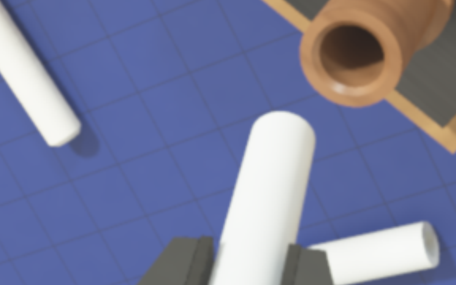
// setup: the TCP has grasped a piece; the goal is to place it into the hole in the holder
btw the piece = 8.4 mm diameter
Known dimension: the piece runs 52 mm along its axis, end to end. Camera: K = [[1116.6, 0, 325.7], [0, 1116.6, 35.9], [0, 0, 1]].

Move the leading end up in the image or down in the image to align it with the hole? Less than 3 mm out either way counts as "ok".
Up
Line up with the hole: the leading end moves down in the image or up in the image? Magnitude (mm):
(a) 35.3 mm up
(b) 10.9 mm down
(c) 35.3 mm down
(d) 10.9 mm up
d
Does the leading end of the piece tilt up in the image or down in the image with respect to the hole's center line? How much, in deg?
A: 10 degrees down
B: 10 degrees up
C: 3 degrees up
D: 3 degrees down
B
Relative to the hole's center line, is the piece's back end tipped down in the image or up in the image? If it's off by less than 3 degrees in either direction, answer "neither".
Down
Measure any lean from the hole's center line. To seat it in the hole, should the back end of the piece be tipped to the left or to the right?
left
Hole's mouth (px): (350, 58)
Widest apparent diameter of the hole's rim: 69 px
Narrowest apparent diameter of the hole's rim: 61 px
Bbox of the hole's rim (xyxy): [317, 26, 383, 89]
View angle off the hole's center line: 27 degrees
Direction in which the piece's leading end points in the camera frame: [0.11, -0.53, 0.84]
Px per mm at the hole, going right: 7.6
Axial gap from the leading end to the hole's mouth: 3.3 mm
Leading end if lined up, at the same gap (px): (343, 68)
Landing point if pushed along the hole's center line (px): (291, 127)
